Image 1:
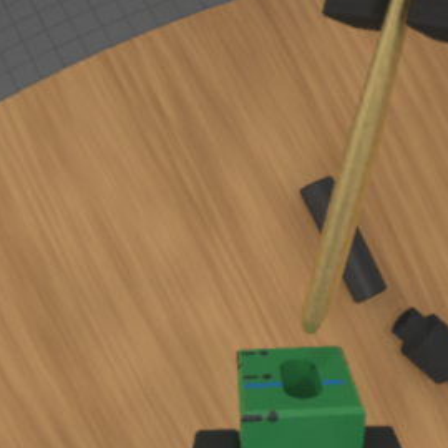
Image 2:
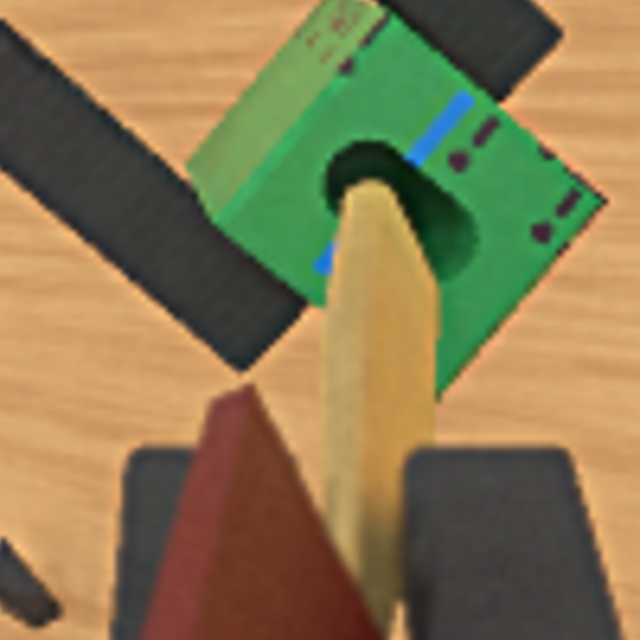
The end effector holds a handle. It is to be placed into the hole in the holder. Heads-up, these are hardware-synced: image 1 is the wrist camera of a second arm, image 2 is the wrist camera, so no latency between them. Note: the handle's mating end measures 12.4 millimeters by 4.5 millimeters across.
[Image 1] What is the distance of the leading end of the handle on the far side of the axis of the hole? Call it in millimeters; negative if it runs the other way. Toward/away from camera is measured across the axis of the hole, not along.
-2
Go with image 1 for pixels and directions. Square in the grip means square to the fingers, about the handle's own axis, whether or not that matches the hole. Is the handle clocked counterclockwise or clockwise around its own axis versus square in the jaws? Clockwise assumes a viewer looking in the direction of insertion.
counterclockwise
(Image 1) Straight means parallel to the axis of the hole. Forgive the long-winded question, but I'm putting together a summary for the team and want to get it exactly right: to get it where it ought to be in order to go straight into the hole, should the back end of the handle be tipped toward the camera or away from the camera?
Away
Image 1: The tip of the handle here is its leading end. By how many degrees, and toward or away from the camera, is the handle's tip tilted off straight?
2 degrees, away from the camera.
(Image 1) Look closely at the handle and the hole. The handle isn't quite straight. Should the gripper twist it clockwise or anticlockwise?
anticlockwise
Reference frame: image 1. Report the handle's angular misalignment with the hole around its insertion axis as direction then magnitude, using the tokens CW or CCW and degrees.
CW 24
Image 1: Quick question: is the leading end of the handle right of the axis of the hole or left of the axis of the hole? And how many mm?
right, 2 mm
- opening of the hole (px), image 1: [300, 377]
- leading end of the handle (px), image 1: [312, 325]
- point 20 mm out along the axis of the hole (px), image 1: [302, 289]
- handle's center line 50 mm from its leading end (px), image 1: [383, 70]
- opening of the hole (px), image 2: [401, 212]
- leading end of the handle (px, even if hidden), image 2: [391, 236]
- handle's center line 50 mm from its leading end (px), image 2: [370, 463]
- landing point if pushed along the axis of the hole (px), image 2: [367, 210]
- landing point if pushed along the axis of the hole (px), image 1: [310, 383]
